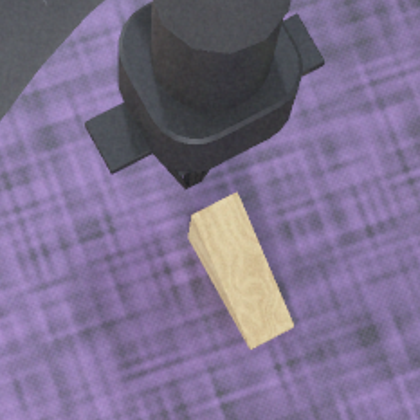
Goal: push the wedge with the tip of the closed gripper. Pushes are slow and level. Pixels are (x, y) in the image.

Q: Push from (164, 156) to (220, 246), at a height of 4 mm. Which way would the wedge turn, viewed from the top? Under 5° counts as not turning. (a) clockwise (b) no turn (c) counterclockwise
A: b
